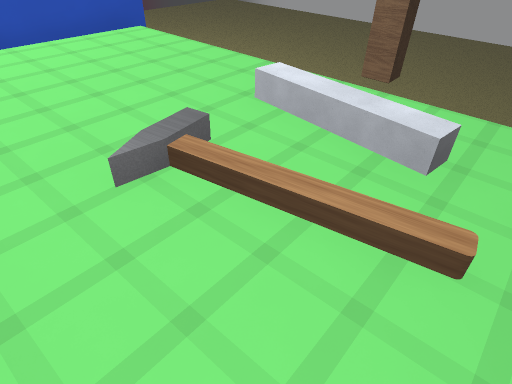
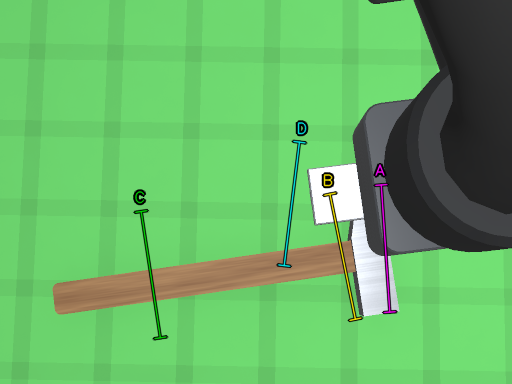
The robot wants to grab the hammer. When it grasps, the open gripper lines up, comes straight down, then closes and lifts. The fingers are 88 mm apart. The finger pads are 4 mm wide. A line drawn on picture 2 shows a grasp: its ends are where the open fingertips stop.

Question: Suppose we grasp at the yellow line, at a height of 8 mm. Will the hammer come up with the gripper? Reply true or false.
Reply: true
